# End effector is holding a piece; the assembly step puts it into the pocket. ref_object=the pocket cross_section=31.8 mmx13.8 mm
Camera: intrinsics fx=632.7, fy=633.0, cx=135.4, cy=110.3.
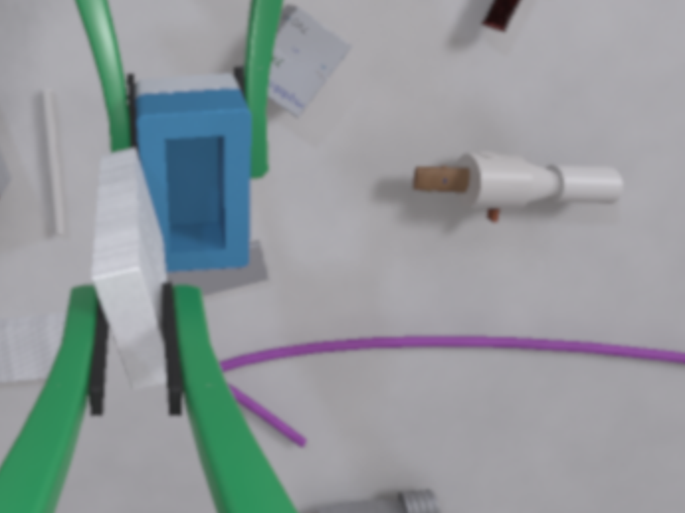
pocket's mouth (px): (196, 196)
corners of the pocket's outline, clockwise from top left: (164, 139), (224, 135), (225, 249), (170, 253)
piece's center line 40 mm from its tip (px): (135, 313)
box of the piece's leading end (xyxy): [100, 147, 162, 246]
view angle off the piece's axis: 31.2 degrees

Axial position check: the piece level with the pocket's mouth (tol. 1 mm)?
yes
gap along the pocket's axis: 0.2 mm
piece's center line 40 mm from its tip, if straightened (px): (135, 313)
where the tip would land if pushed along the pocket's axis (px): (132, 198)

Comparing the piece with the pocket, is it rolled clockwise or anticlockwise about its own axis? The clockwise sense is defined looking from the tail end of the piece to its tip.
anticlockwise

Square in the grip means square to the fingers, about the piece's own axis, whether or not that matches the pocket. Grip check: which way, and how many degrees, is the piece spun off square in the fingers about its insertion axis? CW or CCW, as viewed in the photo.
CCW 14.9°

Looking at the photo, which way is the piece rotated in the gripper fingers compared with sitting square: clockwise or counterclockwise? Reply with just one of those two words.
counterclockwise
